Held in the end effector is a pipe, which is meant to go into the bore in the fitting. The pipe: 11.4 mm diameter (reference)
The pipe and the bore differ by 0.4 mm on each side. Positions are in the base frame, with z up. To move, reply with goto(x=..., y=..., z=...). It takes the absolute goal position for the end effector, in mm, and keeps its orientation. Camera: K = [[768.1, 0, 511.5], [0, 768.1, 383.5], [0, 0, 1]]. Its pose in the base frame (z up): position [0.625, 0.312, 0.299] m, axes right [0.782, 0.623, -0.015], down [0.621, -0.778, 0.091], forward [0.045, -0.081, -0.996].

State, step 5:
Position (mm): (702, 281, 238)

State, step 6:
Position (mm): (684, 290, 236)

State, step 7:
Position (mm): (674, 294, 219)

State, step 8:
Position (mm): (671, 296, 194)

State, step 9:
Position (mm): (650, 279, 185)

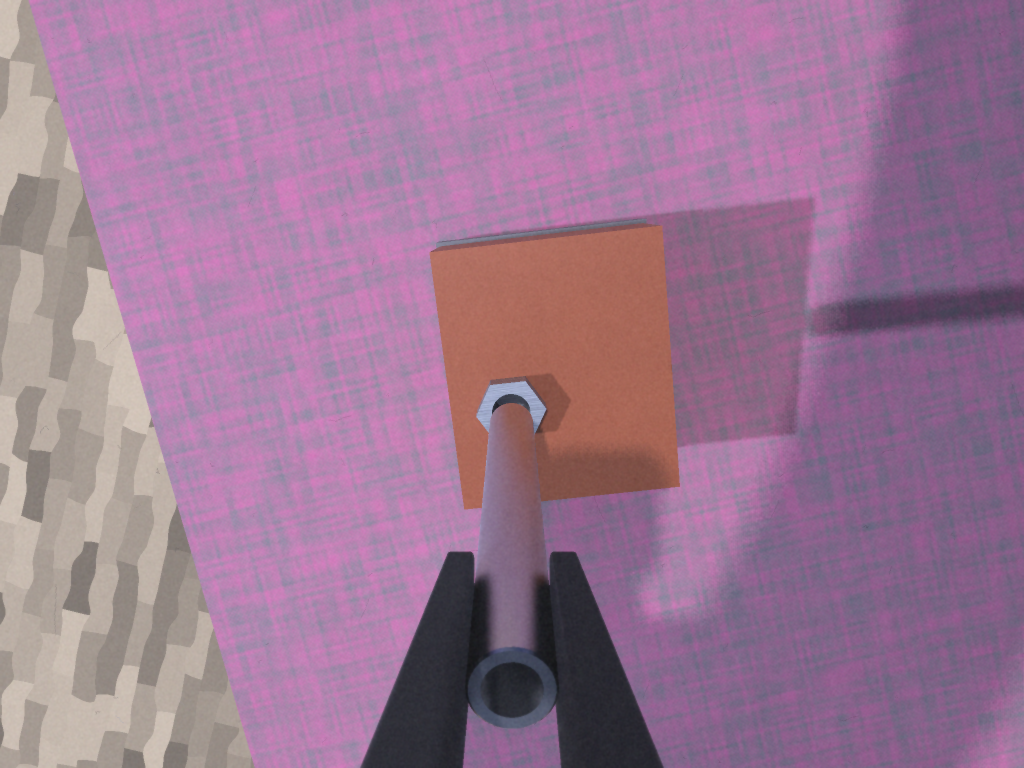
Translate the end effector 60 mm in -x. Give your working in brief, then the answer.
Now at (650, 279, 185)
Move by (-60, 0, 0)
x: 650 - 60 = 590
y: 279 + 0 = 279
z: 185 + 0 = 185
Final answer: goto(x=590, y=279, z=185)
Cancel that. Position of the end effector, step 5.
(702, 281, 238)
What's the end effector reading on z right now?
185 mm
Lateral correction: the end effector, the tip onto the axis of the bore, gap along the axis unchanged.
goto(x=655, y=273, z=184)
